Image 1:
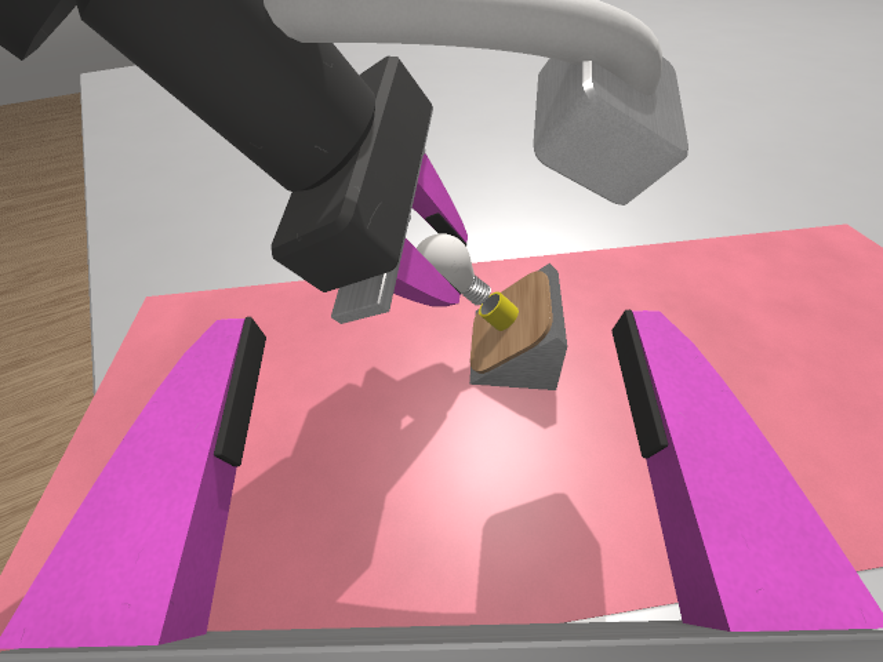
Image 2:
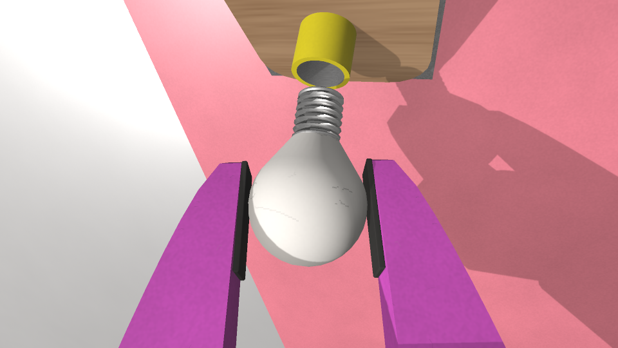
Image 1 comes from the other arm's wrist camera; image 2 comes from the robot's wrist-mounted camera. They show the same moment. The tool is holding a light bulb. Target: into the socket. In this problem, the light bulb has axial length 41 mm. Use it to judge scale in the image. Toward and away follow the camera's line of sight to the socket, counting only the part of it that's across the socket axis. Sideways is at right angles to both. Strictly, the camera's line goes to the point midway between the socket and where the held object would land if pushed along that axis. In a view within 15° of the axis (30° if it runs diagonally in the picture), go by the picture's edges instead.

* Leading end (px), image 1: [482, 296]
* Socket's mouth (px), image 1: [490, 304]
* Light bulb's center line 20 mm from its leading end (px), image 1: [453, 273]
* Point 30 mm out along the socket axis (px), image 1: [448, 267]
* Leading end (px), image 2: [321, 96]
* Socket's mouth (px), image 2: [320, 74]
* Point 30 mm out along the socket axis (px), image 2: [300, 184]
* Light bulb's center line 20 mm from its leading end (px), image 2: [311, 173]
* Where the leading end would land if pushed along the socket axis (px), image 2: [325, 71]
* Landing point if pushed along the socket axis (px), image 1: [492, 304]
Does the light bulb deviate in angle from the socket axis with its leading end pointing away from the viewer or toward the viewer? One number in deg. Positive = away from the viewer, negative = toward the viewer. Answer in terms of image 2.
0
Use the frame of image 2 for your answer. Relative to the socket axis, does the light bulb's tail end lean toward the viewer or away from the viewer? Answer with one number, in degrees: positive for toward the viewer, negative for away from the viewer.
0
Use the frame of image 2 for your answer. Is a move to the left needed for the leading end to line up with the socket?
Yes
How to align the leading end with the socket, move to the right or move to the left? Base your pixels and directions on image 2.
Left
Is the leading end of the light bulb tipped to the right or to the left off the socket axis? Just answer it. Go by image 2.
Left
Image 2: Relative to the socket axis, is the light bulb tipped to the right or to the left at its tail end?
Right
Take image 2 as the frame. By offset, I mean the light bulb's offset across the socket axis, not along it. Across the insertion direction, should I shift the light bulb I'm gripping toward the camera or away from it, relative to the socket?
I should shift it away from the camera.
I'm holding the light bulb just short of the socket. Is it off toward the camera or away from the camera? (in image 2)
It's off toward the camera.
